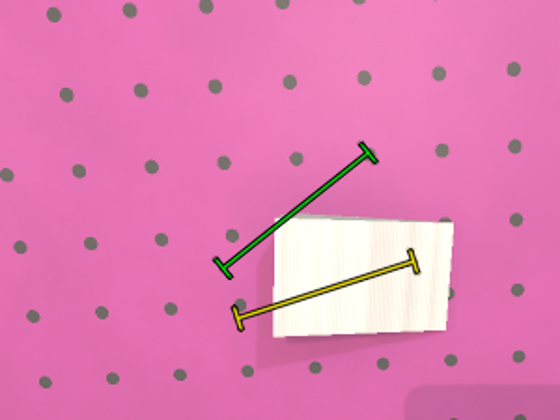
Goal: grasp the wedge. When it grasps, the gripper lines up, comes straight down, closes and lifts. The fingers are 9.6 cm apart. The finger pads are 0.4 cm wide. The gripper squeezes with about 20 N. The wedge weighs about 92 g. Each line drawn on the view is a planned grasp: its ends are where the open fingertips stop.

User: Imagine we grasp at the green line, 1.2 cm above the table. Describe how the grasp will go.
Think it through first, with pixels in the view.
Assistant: Open fingertips: [223, 268] and [368, 152]
Way in: clear.
The fingers overlap it by 2.5 cm from their tips.
They only catch its edge, so the first finger pushes it aside.
Answer: A finger catches its edge, and pushes it aside.
